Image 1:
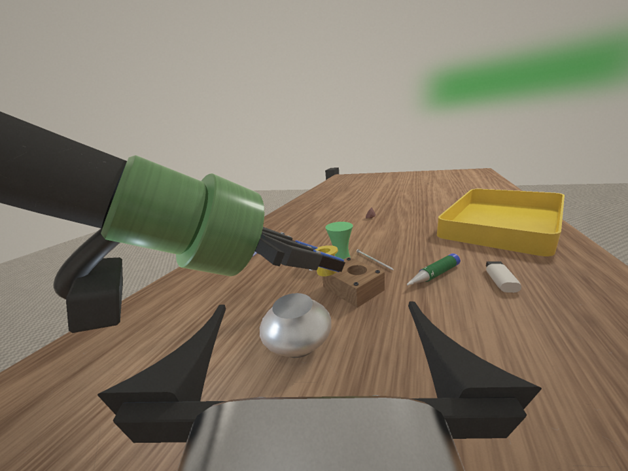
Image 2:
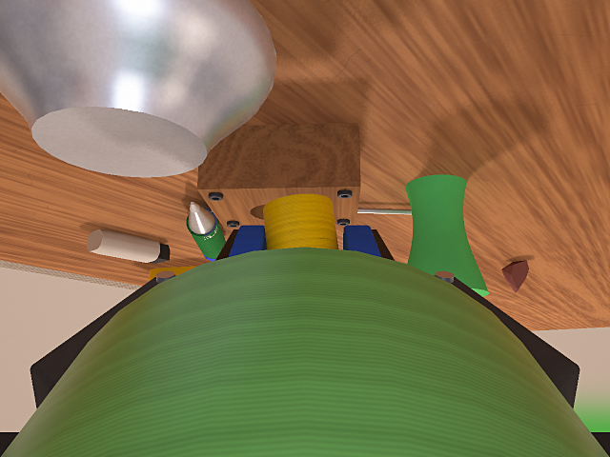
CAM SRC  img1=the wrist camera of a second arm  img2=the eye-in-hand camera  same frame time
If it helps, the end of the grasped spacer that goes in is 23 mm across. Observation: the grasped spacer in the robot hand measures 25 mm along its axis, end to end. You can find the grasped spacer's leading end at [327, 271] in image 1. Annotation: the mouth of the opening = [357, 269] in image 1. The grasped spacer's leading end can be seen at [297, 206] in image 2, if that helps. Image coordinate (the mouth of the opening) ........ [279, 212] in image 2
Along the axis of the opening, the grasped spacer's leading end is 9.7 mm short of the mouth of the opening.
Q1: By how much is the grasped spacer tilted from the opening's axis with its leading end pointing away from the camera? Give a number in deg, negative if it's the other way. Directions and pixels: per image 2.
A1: 2
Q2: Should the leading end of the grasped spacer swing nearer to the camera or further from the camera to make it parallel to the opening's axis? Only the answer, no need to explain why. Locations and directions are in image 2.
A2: Nearer
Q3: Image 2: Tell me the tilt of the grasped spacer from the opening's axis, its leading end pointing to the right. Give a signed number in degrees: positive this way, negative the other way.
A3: -6
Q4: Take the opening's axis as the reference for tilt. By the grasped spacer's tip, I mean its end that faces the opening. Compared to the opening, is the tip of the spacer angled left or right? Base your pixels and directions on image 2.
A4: Left.
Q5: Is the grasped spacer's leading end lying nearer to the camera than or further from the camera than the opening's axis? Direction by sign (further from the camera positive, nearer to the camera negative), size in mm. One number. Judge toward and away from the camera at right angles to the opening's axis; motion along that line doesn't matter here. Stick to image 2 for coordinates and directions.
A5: -37.0
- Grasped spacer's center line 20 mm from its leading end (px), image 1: [324, 254]
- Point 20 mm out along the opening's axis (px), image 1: [356, 254]
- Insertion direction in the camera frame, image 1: [0.10, 0.92, 0.37]
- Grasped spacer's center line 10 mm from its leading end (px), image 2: [301, 235]
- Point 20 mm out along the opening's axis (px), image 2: [278, 261]
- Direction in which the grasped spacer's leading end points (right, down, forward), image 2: [-0.11, -0.95, 0.31]
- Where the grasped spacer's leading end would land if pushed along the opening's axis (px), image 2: [297, 179]
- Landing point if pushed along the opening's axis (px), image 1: [328, 278]
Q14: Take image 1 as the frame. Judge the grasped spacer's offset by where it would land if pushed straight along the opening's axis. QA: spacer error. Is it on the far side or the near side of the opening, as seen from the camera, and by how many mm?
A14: Near side, 16.6 mm
